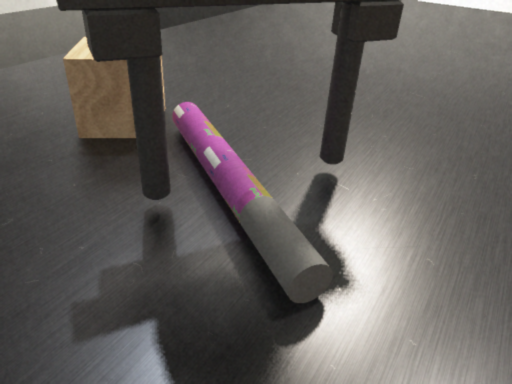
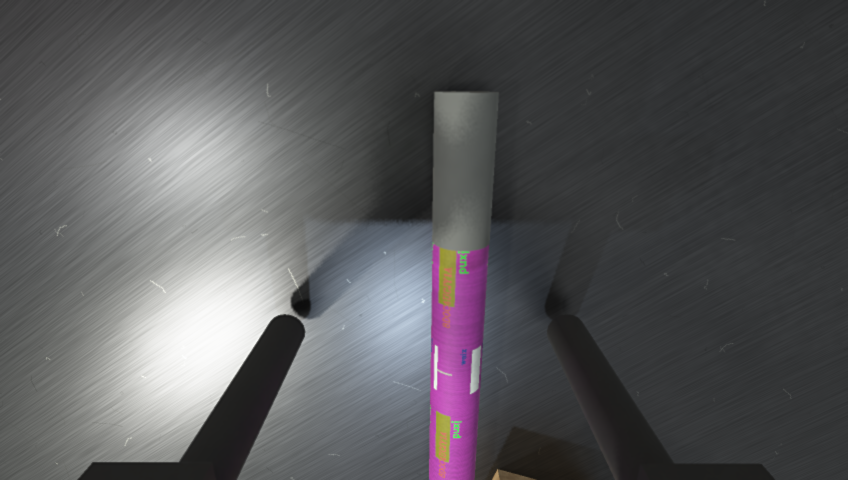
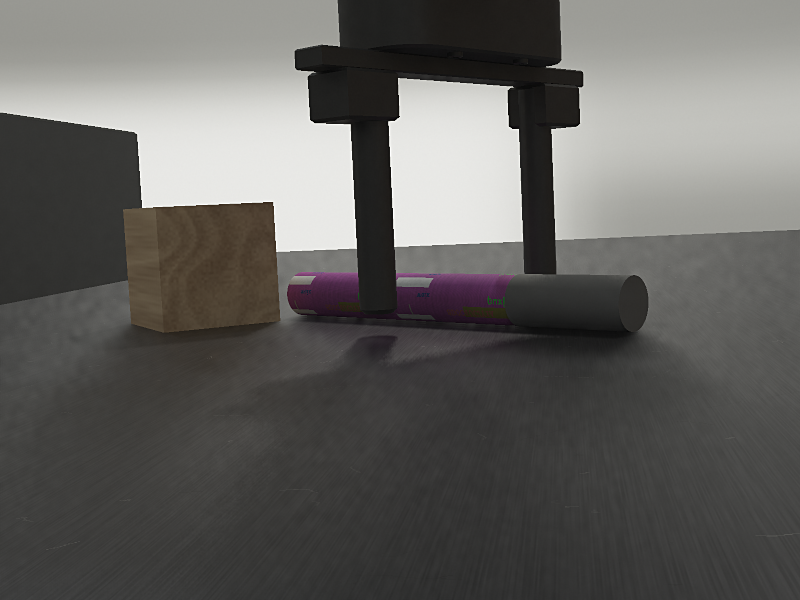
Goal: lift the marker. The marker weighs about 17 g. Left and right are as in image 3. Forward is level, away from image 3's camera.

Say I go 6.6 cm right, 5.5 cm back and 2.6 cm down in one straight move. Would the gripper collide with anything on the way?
Yes.
